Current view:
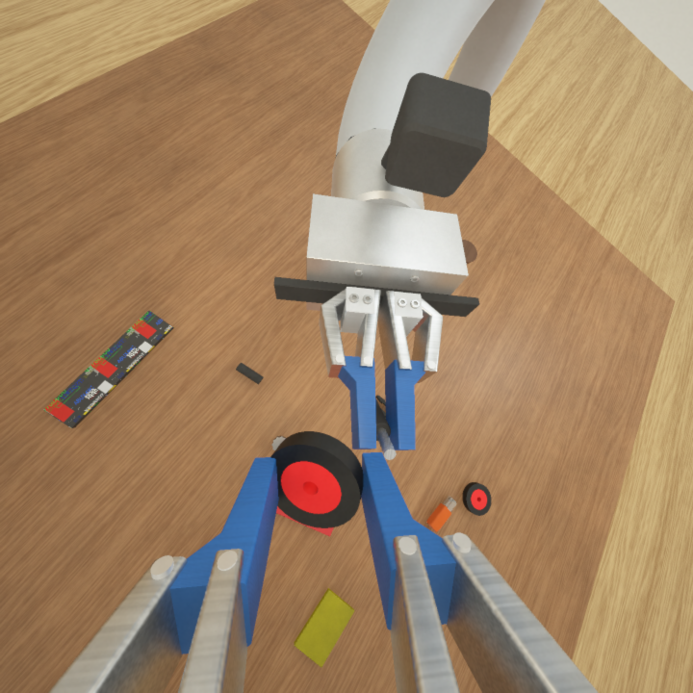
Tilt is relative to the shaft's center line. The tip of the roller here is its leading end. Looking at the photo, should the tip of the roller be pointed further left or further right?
It should be pointed further left.

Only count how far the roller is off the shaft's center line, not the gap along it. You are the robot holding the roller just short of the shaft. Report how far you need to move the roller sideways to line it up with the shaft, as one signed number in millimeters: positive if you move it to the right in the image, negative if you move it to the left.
+33.5 mm
